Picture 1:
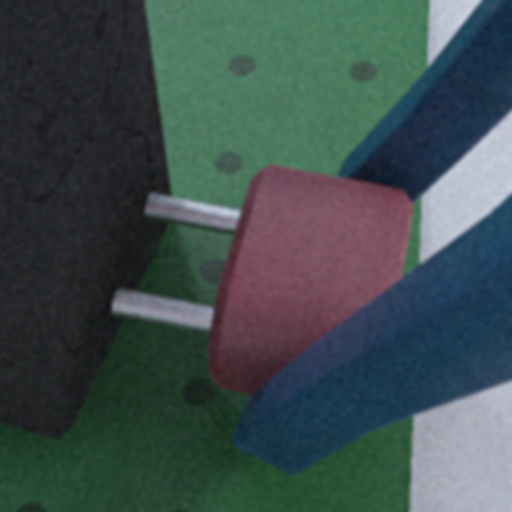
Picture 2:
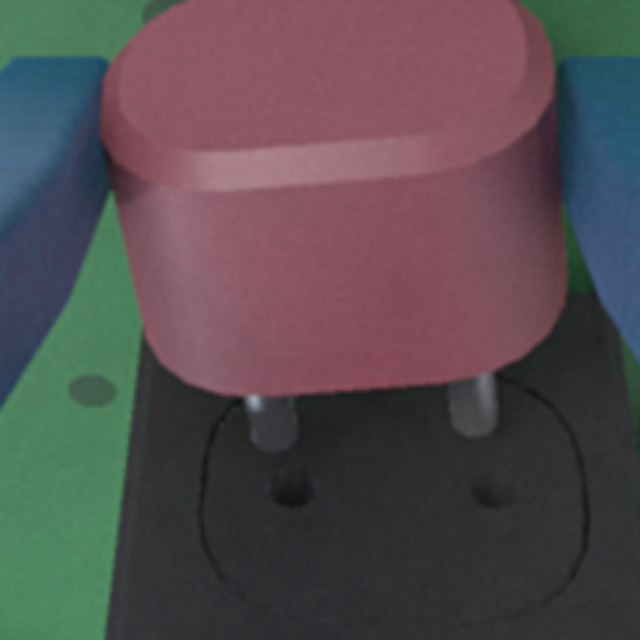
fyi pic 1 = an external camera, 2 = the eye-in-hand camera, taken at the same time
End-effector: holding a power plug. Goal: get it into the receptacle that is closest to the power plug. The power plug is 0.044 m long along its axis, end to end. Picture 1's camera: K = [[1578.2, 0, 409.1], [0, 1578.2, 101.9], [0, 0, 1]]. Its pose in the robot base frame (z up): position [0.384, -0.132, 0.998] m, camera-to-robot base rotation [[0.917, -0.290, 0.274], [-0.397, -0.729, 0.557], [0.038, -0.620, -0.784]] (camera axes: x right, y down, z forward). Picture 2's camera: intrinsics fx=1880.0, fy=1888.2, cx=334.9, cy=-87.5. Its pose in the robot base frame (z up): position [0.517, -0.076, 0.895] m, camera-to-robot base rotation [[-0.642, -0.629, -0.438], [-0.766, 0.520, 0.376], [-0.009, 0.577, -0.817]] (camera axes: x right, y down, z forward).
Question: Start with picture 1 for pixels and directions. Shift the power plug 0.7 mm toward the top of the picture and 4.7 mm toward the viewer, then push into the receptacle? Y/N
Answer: No. Tilt the power plug's back end 4.3 deg toward the bottom of the picture and 5.4 deg toward the viewer, pivoting on its tip. Then make that move, and slide it straight in.
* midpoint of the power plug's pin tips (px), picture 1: [130, 251]
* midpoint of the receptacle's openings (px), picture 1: [107, 241]
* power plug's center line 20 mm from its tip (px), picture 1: [248, 275]
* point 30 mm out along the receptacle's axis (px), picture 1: [282, 289]
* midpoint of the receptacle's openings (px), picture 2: [393, 487]
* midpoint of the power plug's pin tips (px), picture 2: [375, 430]
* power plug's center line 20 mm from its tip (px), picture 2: [352, 274]
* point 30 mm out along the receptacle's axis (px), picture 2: [399, 258]
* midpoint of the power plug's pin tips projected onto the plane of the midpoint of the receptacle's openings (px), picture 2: [375, 449]
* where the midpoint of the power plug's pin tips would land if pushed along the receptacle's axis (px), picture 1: [114, 247]
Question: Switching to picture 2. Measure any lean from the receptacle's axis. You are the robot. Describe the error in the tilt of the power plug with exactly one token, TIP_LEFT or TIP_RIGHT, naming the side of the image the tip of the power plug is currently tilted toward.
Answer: TIP_RIGHT
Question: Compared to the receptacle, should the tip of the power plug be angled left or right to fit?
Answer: Left.
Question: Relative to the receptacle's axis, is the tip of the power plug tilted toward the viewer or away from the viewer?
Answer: toward
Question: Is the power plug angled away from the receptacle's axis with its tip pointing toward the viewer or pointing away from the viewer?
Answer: toward
